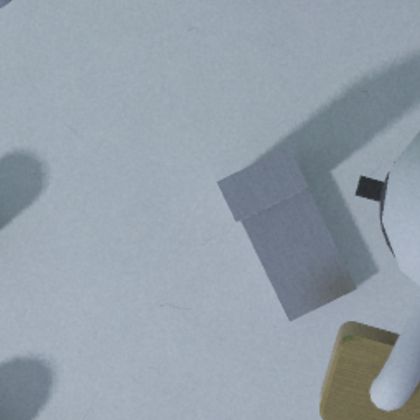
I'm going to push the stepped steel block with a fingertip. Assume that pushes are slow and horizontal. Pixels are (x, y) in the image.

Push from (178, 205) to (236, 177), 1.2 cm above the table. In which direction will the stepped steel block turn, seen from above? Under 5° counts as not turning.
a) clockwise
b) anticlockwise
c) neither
a
